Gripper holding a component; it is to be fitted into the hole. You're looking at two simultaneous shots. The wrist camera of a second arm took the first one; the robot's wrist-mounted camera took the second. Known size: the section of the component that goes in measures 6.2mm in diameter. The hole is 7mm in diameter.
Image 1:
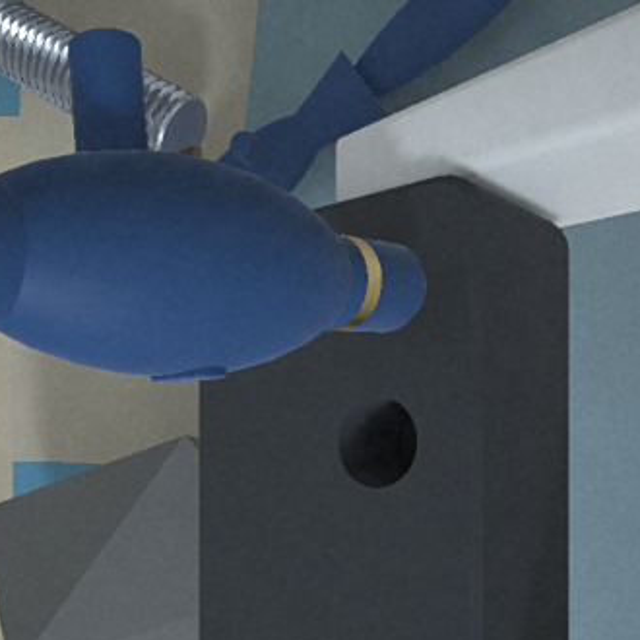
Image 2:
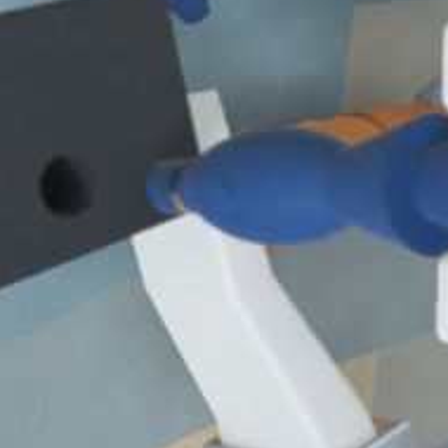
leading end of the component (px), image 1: (395, 288)
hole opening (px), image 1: (376, 442)
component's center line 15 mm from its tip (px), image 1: (249, 275)
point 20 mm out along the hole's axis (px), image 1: (189, 435)
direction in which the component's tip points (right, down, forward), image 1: [0.74, -0.09, 0.67]
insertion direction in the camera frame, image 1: [0.71, 0.00, 0.71]
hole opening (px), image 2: (67, 185)
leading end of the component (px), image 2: (165, 186)
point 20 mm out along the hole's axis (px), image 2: (179, 190)
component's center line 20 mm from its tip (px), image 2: (269, 186)
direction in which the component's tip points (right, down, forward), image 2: [-0.59, 0.00, 0.81]
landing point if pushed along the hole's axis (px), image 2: (152, 186)
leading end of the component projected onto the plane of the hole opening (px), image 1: (414, 294)
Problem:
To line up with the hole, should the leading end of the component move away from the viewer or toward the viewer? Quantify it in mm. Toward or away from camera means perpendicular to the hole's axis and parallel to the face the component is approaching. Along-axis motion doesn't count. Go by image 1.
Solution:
1.0 mm away
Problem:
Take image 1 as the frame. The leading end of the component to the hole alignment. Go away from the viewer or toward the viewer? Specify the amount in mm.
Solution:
1.0 mm away
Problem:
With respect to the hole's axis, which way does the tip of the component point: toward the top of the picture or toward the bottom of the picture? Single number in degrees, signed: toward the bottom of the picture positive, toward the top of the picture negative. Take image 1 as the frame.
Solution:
-5
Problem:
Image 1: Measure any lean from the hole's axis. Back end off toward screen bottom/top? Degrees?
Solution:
Toward screen bottom, 5°
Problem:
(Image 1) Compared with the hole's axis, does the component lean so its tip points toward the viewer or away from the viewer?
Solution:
toward
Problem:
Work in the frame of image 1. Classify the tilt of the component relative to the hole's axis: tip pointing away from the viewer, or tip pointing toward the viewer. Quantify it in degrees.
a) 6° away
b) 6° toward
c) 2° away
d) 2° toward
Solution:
d
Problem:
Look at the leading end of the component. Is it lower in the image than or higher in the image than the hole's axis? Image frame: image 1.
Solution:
higher
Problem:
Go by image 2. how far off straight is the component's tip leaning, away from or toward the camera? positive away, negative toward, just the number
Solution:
+6°
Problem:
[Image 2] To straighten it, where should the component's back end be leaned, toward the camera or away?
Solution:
It should be leaned away from the camera.
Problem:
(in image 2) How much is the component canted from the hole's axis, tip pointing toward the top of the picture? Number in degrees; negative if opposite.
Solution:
-1
